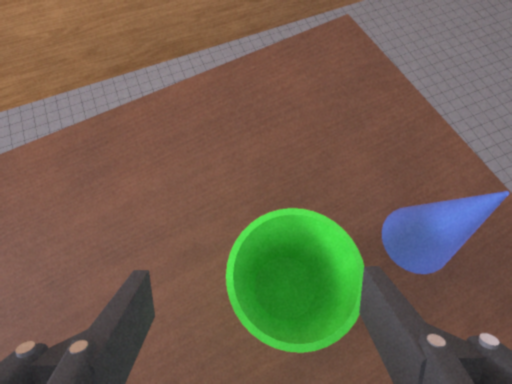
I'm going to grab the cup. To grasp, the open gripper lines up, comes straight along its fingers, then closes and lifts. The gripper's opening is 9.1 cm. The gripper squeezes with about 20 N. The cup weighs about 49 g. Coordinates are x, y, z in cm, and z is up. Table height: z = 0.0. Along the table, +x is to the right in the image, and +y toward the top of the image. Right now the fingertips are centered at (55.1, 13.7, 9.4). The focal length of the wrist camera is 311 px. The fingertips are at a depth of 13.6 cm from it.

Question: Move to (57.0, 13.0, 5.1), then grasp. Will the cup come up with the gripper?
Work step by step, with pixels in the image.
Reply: Open fingertips: (210, 313) and (374, 310)
Their height above the table: 5.1 cm
Way in: clear.
The fingers overlap it by 2.9 cm from their tips.
Width at the pads: 6.3 cm
Once gripped, the pads press on it about 15° from head-on.
Weight: about 49 g
Center of mass: (288, 282)
The pads can hold that.
Answer: Yes.
